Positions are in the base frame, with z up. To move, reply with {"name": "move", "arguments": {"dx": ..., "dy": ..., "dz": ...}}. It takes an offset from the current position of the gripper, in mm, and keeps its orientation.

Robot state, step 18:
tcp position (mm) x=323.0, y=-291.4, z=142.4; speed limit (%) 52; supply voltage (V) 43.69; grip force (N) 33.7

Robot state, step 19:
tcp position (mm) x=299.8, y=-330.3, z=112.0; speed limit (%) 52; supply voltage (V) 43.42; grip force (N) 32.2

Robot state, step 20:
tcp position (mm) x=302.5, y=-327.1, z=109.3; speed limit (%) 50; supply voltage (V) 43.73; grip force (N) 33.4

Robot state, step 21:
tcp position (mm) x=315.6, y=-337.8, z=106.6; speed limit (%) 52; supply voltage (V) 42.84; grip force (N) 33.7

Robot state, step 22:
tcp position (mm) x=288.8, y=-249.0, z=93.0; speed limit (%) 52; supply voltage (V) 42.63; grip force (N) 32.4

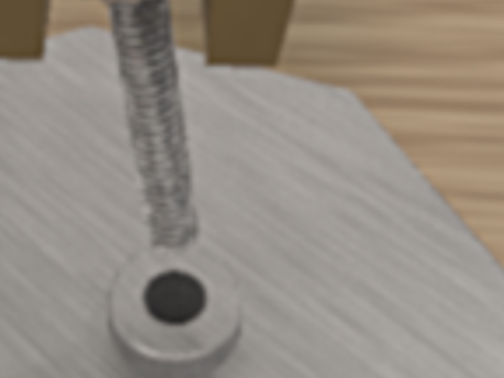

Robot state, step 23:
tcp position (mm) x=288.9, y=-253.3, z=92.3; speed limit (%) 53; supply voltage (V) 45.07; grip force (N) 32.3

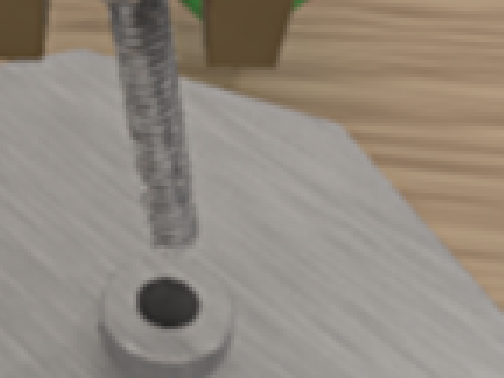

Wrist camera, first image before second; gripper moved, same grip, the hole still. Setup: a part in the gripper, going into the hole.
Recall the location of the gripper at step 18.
x=323.0, y=-291.4, z=142.4
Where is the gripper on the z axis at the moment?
92.3 mm
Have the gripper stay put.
{"name": "move", "arguments": {"dx": 0.0, "dy": 0.0, "dz": 0.0}}
